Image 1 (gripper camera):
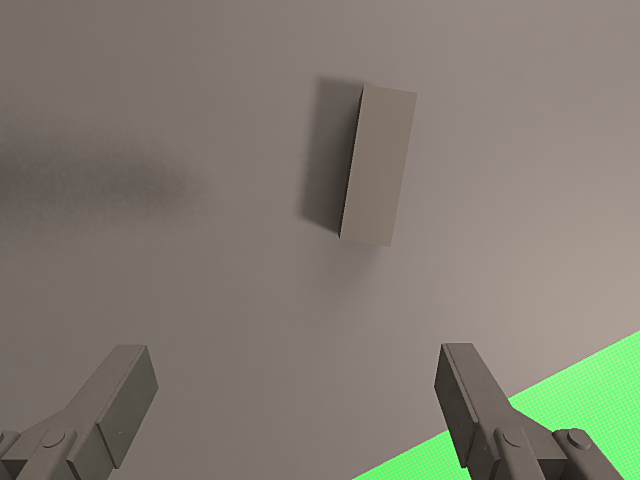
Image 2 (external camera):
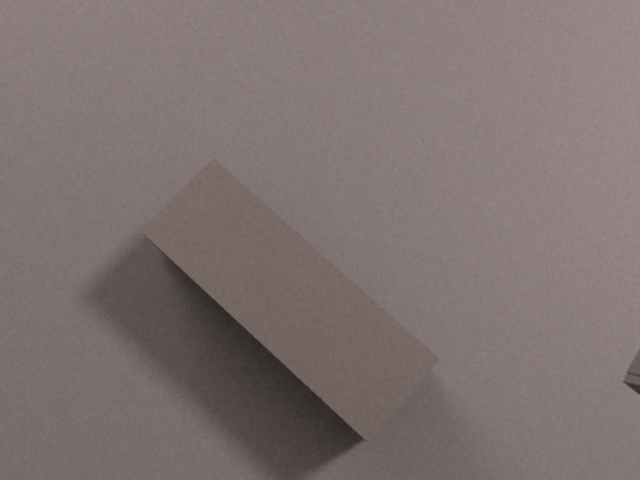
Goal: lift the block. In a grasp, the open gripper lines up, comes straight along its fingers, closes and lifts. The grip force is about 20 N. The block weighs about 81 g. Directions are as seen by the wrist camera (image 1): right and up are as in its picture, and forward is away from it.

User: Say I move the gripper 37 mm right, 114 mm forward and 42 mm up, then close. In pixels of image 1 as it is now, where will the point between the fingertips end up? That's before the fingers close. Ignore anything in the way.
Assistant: (364, 239)

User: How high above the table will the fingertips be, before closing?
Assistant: 25 mm

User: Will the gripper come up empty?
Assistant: No
